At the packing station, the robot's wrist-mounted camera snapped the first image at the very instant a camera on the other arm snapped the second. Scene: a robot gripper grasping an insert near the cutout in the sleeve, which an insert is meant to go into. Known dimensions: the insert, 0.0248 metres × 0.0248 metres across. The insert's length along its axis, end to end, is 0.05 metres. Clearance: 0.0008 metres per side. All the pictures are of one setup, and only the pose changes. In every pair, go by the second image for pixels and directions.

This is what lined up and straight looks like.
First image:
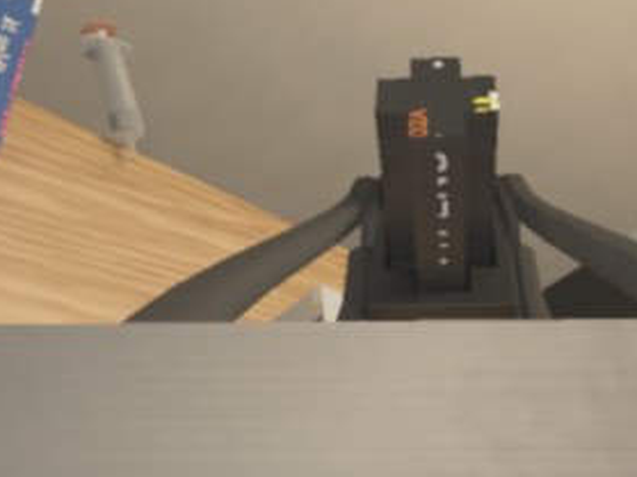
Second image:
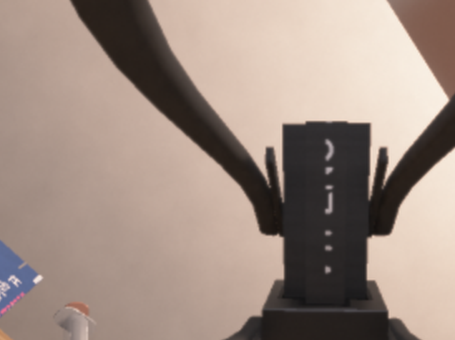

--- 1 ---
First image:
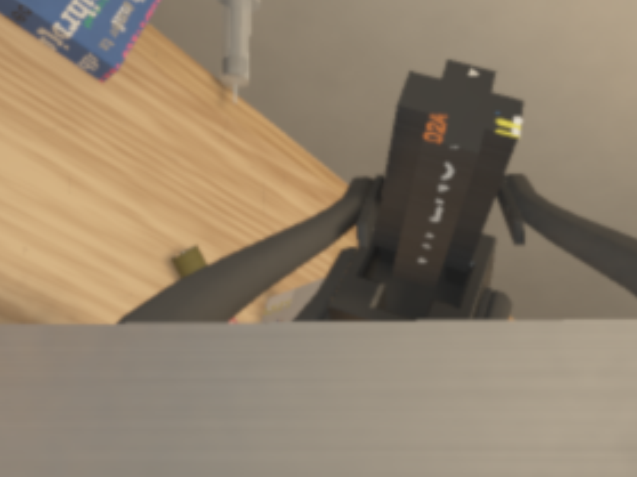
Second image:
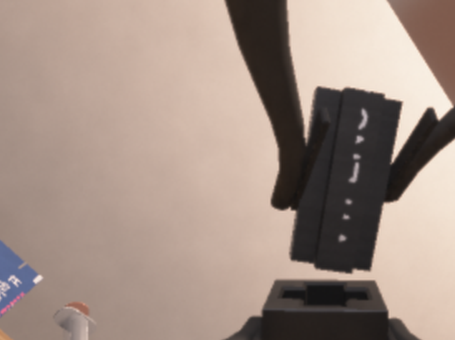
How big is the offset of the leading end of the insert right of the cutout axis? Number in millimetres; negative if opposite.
1
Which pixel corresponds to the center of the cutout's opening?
(325, 292)

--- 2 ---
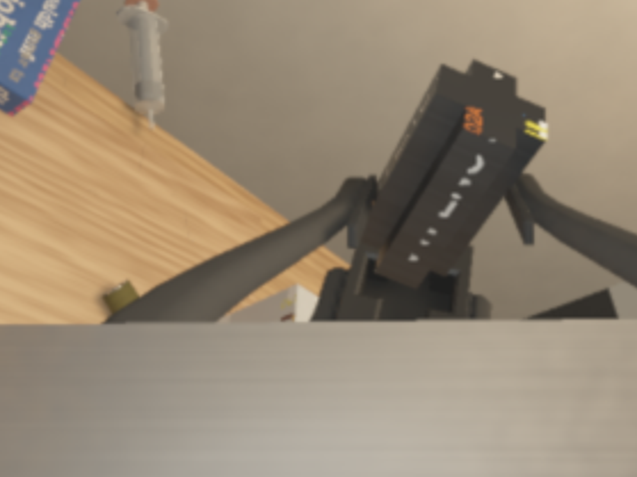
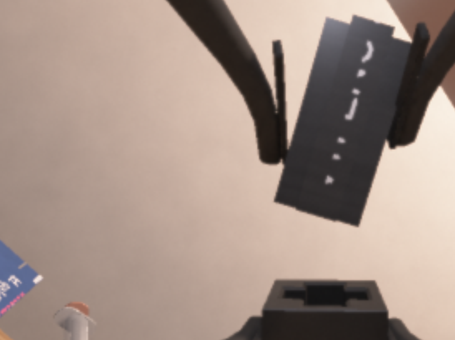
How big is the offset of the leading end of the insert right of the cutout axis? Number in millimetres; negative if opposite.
-3
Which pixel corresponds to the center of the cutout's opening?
(325, 292)

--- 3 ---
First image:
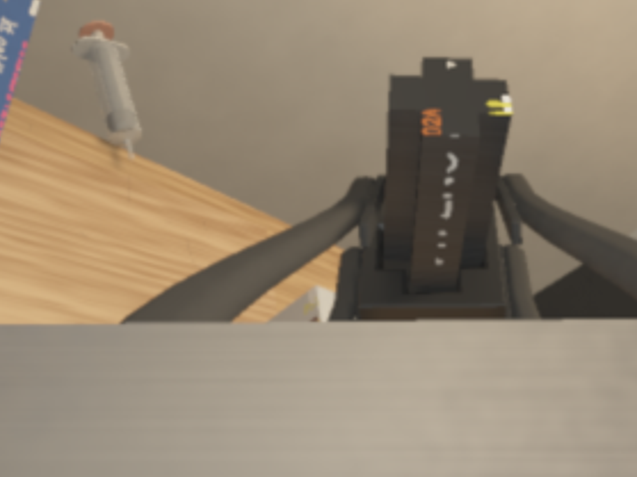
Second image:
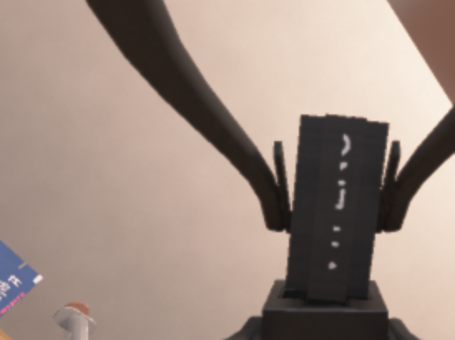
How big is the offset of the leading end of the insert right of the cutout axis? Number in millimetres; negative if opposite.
0
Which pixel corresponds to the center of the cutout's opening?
(325, 292)

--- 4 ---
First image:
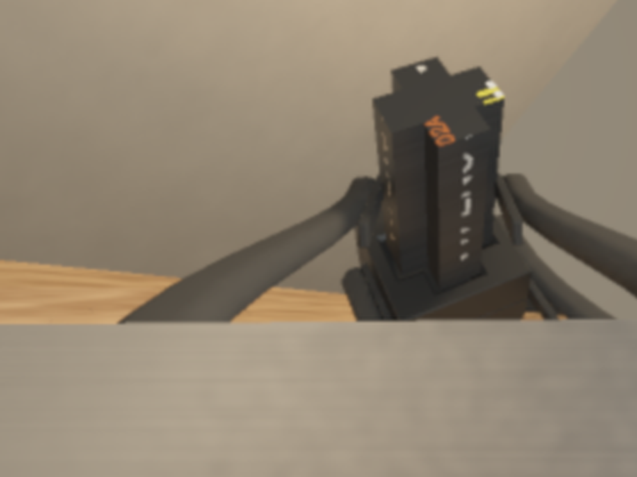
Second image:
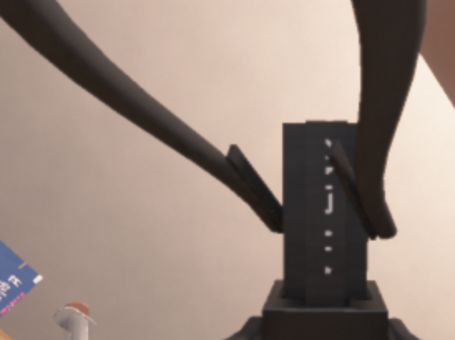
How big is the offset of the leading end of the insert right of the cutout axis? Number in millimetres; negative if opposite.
0
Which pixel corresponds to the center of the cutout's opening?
(325, 292)

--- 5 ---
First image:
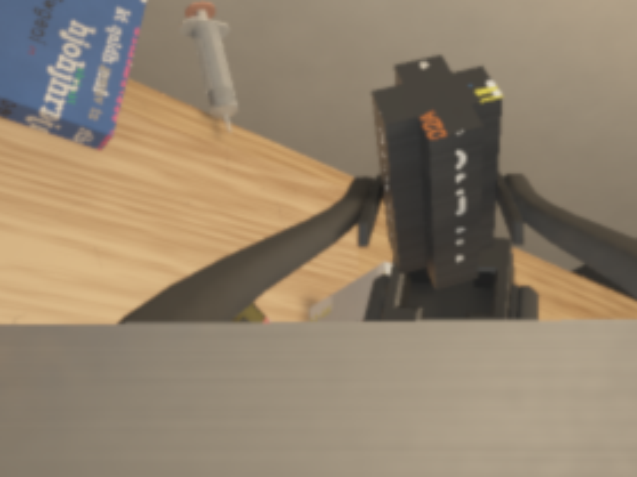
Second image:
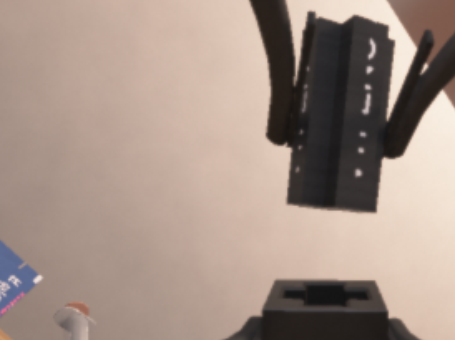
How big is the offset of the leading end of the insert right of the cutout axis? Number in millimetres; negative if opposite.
2
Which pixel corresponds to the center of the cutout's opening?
(325, 292)
